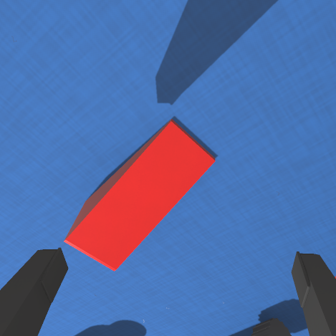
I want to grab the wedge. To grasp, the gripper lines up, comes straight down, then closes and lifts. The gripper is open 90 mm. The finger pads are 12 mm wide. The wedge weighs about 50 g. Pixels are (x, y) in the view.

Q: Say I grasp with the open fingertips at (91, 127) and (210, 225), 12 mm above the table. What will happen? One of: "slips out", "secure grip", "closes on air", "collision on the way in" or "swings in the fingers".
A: secure grip
